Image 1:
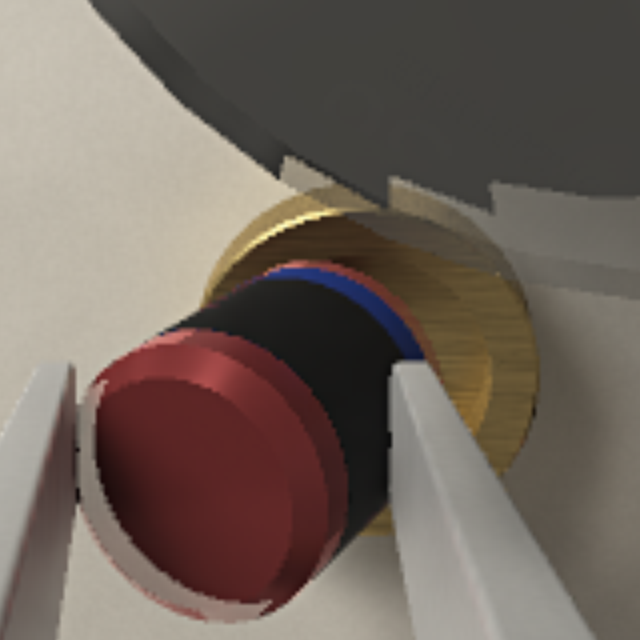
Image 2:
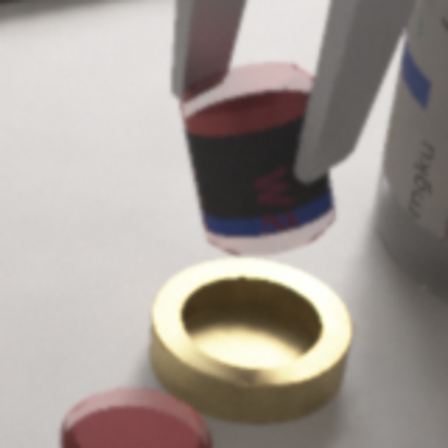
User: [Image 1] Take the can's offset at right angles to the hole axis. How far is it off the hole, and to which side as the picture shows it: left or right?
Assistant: 3 mm to the left
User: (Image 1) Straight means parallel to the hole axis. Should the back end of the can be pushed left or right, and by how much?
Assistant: Right, 21.9°
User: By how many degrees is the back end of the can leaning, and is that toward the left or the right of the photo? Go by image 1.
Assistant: 21.9°, toward the left.
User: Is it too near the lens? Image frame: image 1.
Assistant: Yes
